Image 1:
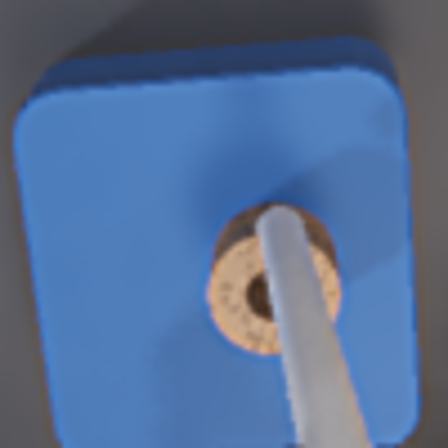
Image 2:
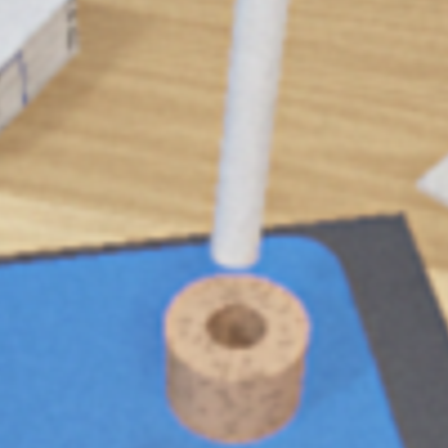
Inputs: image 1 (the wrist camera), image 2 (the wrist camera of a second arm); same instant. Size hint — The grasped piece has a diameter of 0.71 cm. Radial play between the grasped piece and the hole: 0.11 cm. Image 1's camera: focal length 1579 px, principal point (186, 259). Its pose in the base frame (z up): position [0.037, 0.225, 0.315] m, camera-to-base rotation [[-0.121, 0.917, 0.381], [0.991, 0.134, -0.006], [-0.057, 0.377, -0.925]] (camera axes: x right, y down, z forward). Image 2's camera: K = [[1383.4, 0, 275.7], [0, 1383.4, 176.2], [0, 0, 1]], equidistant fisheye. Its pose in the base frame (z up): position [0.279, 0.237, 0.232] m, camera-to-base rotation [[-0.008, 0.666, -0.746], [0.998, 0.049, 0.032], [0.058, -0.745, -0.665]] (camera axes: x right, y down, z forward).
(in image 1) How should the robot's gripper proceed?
Tilt the grasped piece's rear end 4 degrees to the left and 7 degrees further from the camera, pivoting on its tip. Shift the grasped piece 0.9 mm to the left and 12.8 mm further from the camera. Then guide it straight in.
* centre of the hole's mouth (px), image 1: (273, 295)
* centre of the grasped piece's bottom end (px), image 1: (280, 227)
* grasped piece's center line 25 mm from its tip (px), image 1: (290, 270)
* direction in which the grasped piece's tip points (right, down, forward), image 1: [0.00, -0.26, 0.96]
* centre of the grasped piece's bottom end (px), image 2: (234, 253)
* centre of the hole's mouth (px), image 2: (236, 325)
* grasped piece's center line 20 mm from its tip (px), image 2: (246, 146)
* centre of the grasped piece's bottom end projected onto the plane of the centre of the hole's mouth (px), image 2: (234, 264)
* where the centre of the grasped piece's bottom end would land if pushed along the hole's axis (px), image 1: (280, 222)
